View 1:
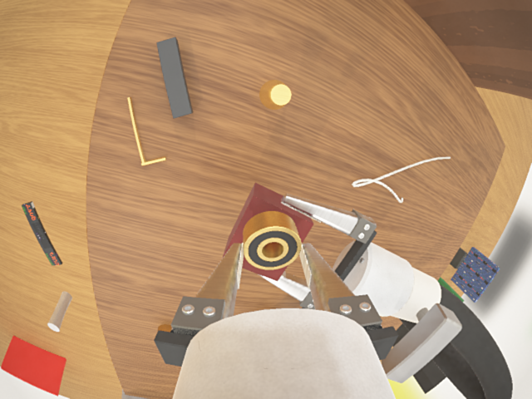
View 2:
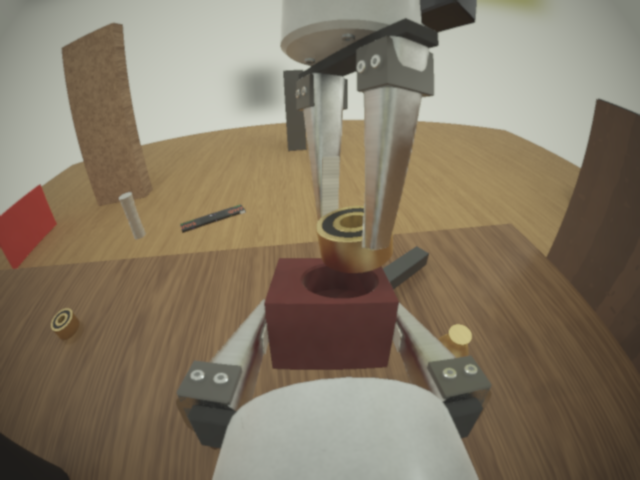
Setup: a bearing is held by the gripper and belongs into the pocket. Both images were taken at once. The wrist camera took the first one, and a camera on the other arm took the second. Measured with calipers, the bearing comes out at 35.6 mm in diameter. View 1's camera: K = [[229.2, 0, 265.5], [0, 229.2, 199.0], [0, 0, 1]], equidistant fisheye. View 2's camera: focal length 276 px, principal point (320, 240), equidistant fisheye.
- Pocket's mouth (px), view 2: (339, 278)
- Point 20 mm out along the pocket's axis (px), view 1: (271, 252)
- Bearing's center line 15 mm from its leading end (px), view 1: (272, 248)
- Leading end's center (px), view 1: (269, 233)
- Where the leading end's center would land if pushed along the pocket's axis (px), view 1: (269, 226)
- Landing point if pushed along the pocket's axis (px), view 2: (355, 273)
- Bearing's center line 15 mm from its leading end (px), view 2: (354, 223)
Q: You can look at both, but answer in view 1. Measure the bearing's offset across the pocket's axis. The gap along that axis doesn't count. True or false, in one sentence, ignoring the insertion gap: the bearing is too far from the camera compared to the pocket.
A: False, it is not too far from the camera.
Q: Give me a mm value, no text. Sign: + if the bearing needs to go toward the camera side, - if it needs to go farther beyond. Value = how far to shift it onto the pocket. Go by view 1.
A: -9.9
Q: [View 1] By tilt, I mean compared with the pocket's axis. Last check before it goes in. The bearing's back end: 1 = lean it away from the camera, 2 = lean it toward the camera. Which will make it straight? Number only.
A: 2
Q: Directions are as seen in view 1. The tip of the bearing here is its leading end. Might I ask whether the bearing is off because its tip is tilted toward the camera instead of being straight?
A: Yes
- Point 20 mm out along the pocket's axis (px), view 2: (341, 239)
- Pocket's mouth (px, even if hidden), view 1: (270, 238)
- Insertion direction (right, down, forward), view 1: [-0.01, -0.30, 0.95]
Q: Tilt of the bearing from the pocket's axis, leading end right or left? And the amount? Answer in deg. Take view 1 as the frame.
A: Left, 5 degrees
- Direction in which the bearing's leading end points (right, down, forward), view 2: [0.15, 0.86, 0.49]
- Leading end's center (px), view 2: (356, 250)
